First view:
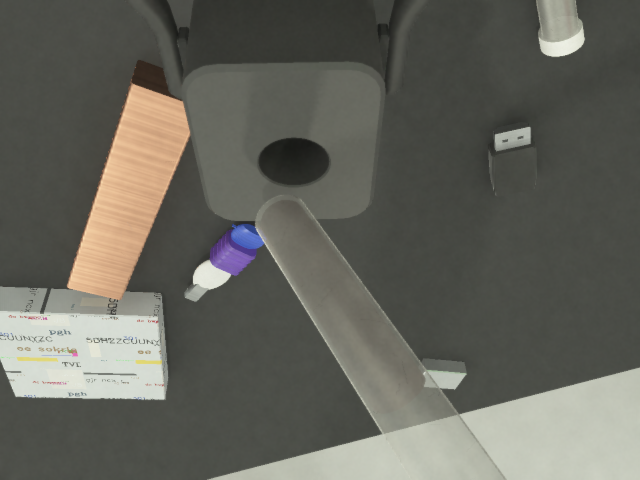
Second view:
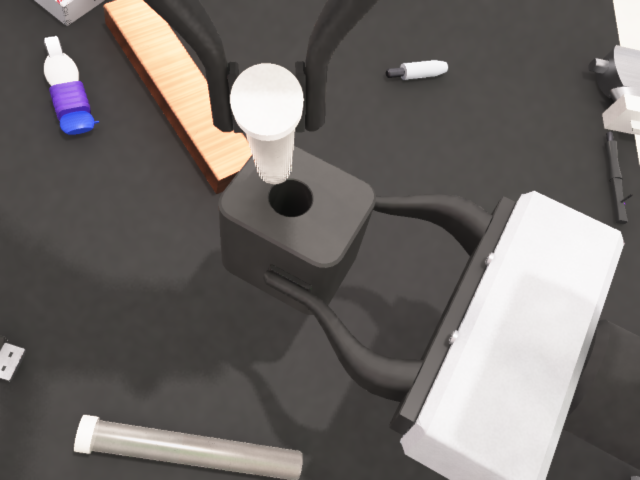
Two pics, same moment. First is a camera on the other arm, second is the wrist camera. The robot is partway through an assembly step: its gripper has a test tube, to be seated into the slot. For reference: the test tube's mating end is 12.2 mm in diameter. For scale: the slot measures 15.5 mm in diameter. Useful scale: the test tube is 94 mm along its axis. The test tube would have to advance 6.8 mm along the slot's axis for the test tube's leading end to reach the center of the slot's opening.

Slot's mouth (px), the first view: (294, 163)
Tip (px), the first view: (278, 214)
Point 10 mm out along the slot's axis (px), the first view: (294, 199)
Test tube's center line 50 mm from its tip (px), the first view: (394, 385)
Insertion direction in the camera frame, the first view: [-0.03, -0.81, 0.58]
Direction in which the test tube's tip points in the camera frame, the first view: [-0.44, -0.61, 0.66]
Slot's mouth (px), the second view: (290, 197)
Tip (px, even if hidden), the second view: (274, 167)
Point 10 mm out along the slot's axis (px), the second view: (292, 181)
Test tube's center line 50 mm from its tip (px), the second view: (271, 140)
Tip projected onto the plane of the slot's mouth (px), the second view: (273, 178)
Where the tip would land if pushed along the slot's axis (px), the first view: (279, 191)

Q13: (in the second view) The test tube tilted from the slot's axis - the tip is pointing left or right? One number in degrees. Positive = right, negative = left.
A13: +1

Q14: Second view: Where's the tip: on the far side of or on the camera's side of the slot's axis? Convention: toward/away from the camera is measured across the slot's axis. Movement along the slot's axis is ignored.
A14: Far side

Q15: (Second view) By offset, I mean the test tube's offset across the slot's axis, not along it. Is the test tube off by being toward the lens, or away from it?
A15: Away from the lens, 7.4 mm.

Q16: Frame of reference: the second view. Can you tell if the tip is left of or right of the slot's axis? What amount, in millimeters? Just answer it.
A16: Left, 6.8 mm

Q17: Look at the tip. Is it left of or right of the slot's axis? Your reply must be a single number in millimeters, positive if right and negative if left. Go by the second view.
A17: -6.8

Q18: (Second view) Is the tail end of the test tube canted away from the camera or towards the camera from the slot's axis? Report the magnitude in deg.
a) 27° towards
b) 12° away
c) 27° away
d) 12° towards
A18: a

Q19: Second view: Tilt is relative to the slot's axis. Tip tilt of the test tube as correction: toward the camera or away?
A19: As correction, the tip should be tilted 27° toward the camera.

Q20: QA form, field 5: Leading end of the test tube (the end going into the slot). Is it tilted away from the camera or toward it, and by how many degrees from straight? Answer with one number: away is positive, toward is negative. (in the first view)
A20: 12°
